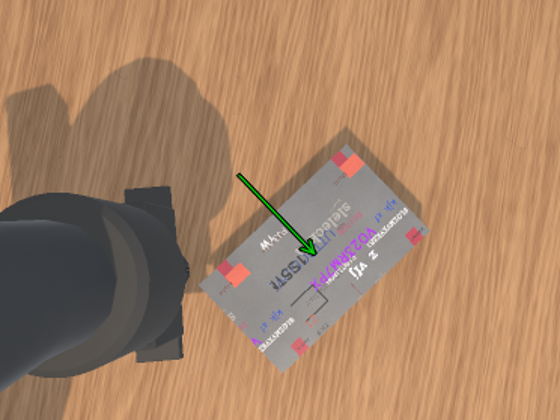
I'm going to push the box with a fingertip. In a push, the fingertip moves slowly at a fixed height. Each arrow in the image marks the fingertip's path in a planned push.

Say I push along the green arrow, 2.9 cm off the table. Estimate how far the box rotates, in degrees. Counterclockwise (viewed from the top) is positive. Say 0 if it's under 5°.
0
